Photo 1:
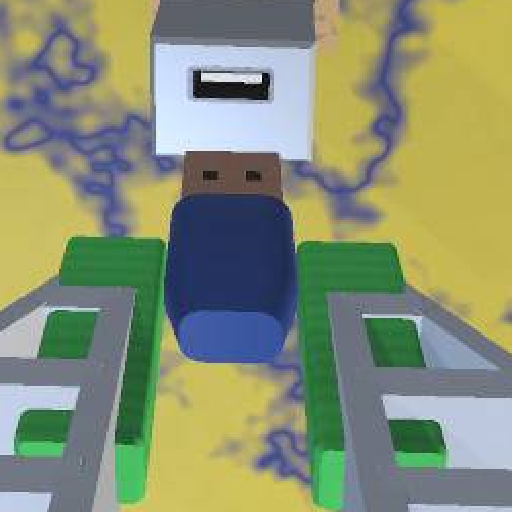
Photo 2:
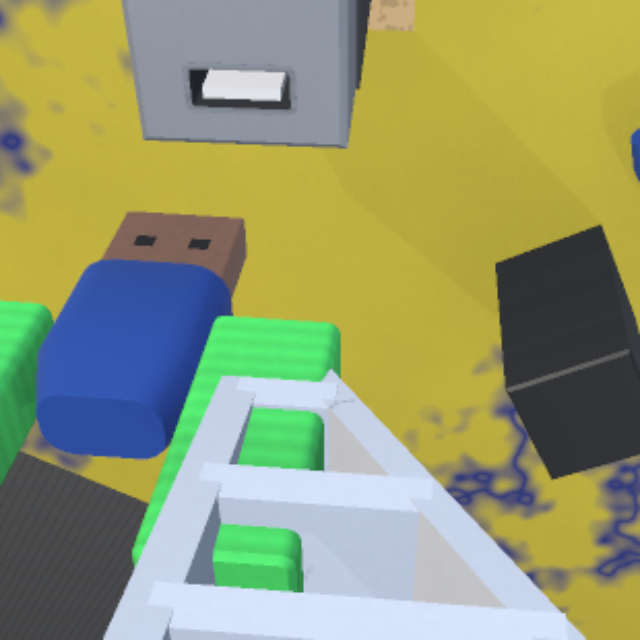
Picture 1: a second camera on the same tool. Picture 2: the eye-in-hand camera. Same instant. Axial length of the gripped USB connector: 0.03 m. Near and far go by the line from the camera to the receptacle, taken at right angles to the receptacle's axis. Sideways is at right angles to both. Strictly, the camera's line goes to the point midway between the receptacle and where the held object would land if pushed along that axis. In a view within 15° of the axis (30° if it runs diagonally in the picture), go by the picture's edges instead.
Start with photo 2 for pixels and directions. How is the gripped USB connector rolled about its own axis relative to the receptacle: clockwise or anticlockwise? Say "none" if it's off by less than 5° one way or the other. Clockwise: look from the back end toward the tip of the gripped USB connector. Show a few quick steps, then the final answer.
Across its tip, its midline runs from [130, 229] to [246, 236]
Matched to the receptacle, that would run from [130, 229] to [246, 236]
So it's rolled about 0°
Answer: none
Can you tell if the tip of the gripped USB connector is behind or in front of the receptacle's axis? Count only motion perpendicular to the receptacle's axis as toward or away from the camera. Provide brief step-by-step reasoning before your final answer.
Photo 2: tip at [188, 233], receptacle at [240, 89]
Photo 1: tip at [232, 165], receptacle at [231, 85]
Let g be the gap along the axis, d the offset away from photo 2's camera, and s the offset to the right in photo 2
s ≈ -0.3 mm
In photo 2 it looks 15.0 mm out along the axis: 0.44 g + 0.9 d = 15.0
In photo 1 it looks 10.1 mm out along the axis: 0.45 g - 0.85 d - 0.27 s = 10.1
Solving: g = 27.9 mm, d = 3.0 mm
Answer: behind
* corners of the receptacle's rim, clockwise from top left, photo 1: [192, 70], [270, 72], [269, 100], [192, 97]
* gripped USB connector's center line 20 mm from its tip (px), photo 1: [231, 268]
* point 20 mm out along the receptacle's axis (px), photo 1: [224, 150]
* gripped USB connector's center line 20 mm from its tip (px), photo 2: [136, 350]
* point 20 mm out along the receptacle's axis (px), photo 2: [212, 170]
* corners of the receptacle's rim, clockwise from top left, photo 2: [188, 68], [289, 72], [291, 110], [192, 106]
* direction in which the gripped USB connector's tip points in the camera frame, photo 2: [0.08, -0.67, 0.74]
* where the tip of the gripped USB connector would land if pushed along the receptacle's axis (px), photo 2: [230, 110]
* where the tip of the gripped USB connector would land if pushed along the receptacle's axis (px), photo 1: [240, 70]
